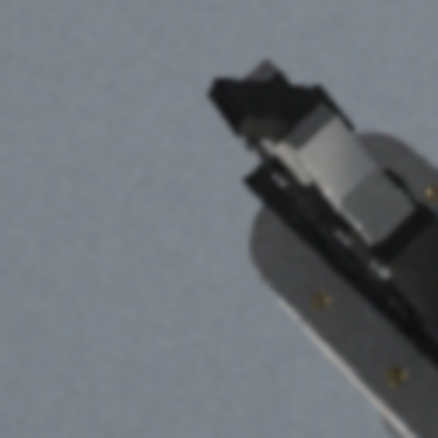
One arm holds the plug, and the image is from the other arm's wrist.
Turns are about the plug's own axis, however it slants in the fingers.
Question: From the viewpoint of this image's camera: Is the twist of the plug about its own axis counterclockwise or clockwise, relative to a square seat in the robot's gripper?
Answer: Clockwise

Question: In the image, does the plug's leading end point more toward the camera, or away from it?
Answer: Toward

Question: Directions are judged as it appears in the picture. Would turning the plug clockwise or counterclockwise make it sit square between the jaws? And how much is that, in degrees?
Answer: 10° counterclockwise
